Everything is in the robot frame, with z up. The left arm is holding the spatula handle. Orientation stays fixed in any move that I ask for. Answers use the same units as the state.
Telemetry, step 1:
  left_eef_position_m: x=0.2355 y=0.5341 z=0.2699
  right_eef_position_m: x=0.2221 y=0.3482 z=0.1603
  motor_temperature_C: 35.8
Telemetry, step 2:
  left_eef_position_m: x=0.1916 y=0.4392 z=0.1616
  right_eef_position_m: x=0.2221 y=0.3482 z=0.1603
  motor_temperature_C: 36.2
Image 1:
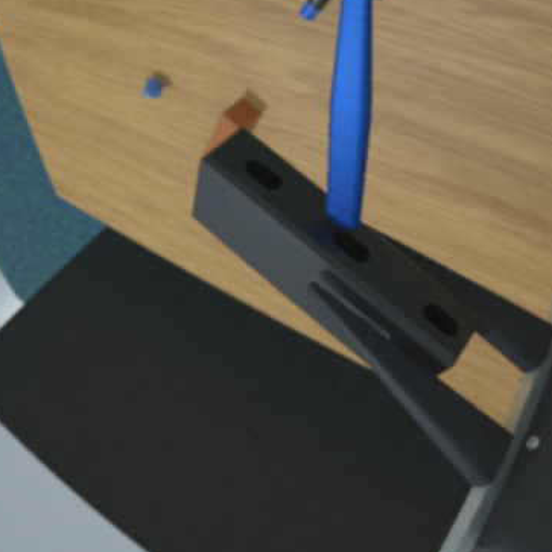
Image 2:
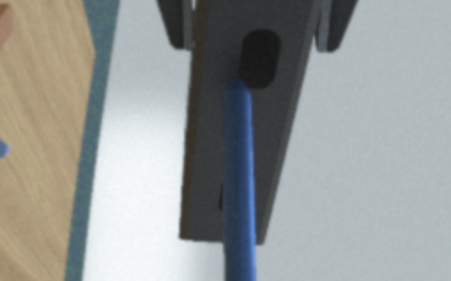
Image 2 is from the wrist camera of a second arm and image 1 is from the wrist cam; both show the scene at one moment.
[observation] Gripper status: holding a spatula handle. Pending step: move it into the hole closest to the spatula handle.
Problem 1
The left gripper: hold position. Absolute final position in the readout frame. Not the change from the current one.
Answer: x=0.1916 y=0.4392 z=0.1616
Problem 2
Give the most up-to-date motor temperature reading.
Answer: 36.2 C
